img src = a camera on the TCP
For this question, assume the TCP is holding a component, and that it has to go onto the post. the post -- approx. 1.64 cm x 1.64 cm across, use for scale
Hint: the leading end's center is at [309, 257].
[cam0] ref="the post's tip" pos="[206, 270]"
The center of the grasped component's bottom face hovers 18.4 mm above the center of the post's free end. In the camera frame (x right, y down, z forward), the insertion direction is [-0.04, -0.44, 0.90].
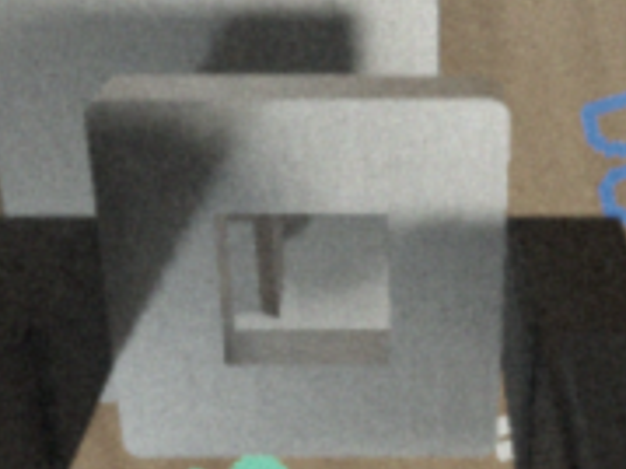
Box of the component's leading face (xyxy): [100, 74, 504, 417]
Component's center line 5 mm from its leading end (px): [306, 278]
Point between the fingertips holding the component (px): [307, 283]
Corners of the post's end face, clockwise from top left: [149, 225], [253, 221], [261, 313], [161, 317]
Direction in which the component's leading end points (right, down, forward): [0.00, -0.44, 0.90]
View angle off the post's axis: 26°
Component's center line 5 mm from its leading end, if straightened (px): [308, 278]

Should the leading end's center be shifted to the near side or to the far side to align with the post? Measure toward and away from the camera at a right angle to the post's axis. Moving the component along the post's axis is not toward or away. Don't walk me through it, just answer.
Far side

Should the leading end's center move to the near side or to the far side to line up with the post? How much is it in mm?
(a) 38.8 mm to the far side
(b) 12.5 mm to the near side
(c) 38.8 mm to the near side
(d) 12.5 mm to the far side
d

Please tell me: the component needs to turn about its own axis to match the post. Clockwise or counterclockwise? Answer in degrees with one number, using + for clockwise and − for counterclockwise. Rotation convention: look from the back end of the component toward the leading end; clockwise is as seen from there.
-1

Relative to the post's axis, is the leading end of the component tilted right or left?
Right

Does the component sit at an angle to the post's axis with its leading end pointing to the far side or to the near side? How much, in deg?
1° to the near side

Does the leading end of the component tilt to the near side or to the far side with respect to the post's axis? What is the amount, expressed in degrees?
1° to the near side
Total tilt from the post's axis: 3°
